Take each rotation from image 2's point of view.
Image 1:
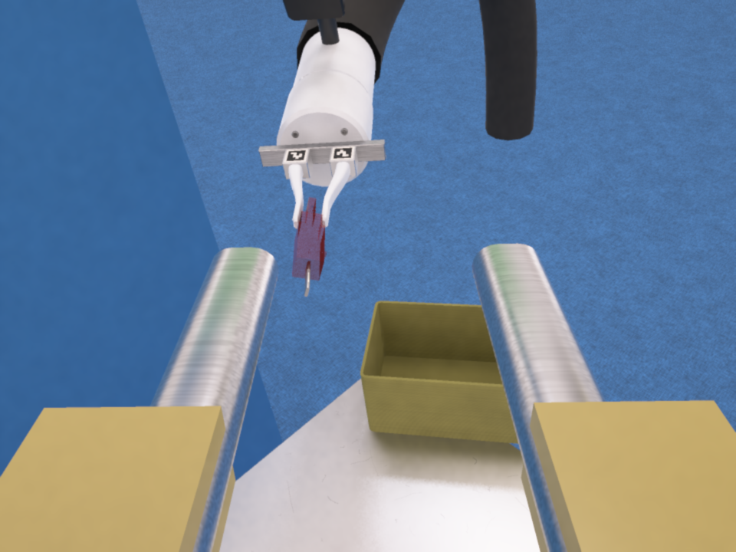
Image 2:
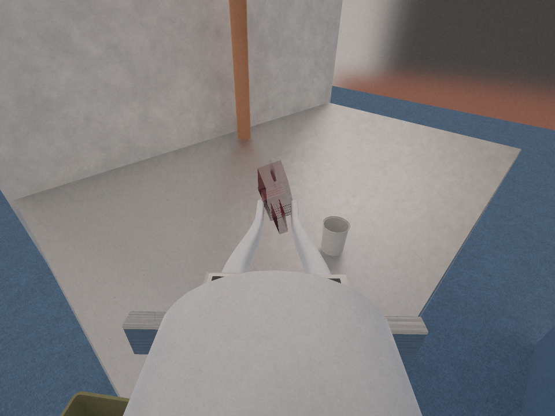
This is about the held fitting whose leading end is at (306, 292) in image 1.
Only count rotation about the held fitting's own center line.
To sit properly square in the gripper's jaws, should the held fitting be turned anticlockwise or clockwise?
Clockwise
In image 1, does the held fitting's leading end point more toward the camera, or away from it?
Toward
